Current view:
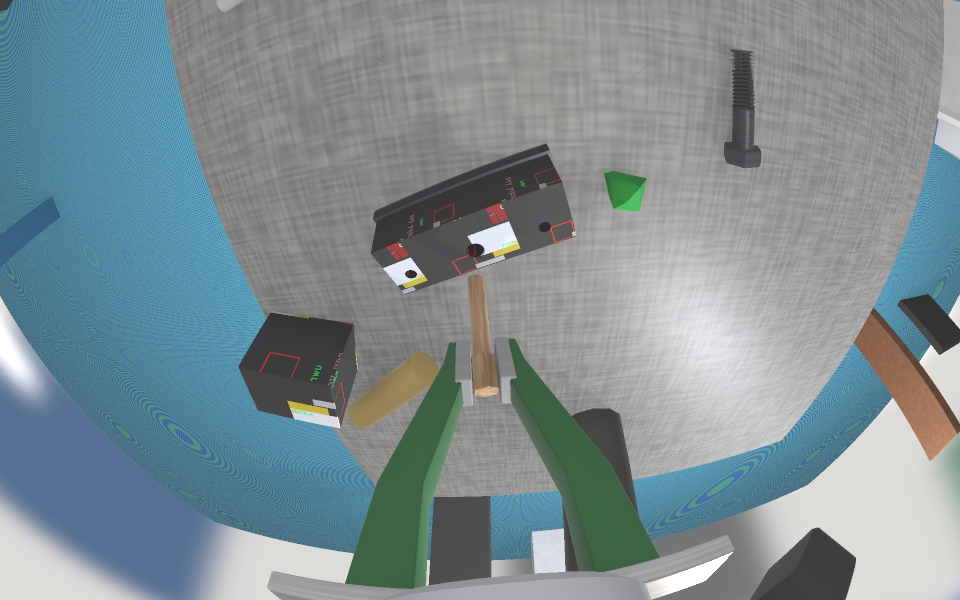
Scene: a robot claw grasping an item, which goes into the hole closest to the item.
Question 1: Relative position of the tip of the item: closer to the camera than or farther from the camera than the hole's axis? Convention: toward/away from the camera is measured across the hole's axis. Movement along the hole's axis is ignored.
farther
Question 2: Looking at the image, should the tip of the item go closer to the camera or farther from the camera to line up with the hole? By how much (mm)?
closer, 12.0 mm
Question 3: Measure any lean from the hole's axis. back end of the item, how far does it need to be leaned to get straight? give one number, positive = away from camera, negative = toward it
-3°
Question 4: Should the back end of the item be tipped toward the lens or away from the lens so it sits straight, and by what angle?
Toward the lens, 3°
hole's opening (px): (475, 251)
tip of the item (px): (475, 279)
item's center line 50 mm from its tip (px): (482, 357)
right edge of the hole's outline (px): (484, 249)
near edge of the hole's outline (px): (474, 244)
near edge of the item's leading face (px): (474, 274)
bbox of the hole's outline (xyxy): [466, 244, 484, 257]
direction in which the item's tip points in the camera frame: [-0.08, -0.80, 0.59]
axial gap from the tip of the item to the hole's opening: 11.0 mm
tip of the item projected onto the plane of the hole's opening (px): (474, 266)
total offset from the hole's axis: 12.1 mm
